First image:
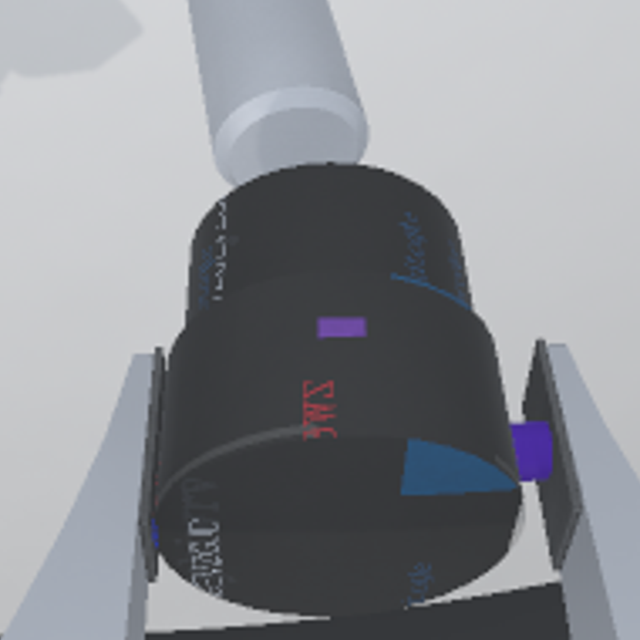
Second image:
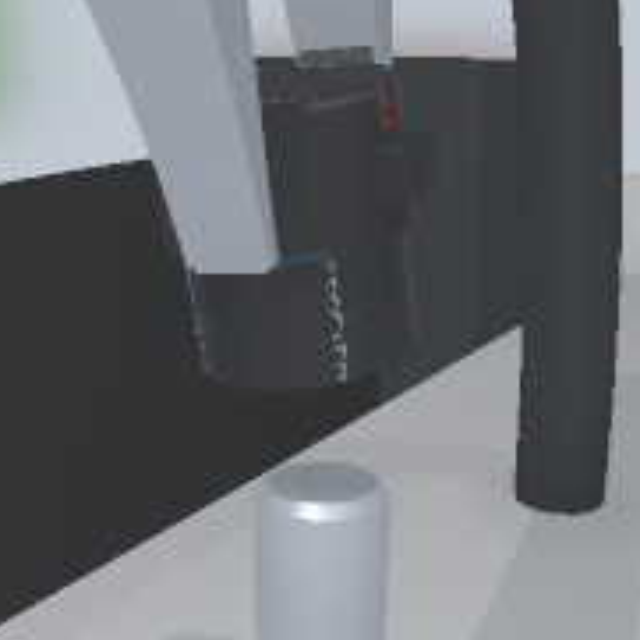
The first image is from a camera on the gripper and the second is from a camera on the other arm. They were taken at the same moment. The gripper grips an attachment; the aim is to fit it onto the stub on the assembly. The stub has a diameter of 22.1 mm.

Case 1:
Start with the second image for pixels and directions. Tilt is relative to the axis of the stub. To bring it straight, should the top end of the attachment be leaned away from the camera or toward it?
Lean it 6 degrees away from the camera.
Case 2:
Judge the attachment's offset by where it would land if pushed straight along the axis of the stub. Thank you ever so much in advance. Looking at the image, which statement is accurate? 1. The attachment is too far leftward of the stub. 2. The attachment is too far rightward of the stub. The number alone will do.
1
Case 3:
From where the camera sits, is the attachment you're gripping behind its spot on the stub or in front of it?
Behind
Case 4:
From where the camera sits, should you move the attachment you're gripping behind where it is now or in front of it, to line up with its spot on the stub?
In front
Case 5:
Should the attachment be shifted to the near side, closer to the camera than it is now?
Yes
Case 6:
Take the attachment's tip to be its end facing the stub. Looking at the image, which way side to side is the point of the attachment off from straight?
Right
